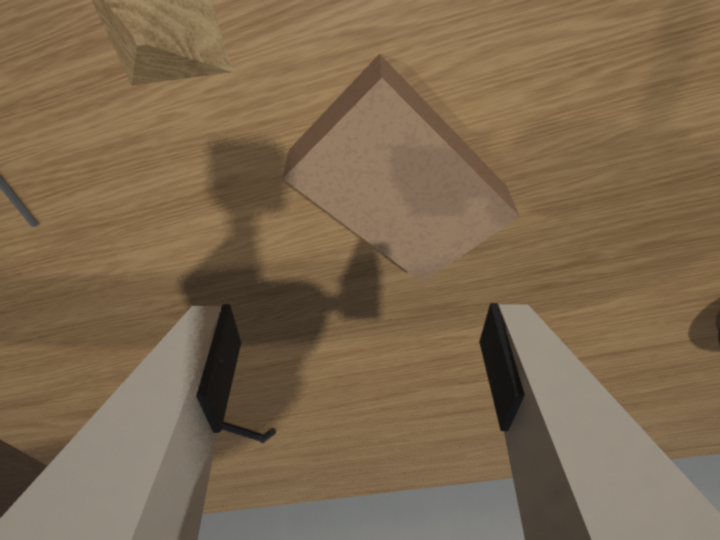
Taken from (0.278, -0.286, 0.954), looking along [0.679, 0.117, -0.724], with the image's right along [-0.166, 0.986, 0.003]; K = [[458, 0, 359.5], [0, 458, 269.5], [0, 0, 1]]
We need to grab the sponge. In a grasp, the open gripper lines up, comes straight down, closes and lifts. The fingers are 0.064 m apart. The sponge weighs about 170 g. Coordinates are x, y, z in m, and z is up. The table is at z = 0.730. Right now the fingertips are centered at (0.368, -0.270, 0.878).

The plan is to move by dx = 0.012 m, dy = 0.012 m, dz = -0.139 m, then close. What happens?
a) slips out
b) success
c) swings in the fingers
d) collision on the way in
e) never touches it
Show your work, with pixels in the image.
Open fingertips: (314, 125) and (443, 124)
Their height above the table: 0.009 m
Way in: a finger hits the sponge at (449, 145).
Answer: d
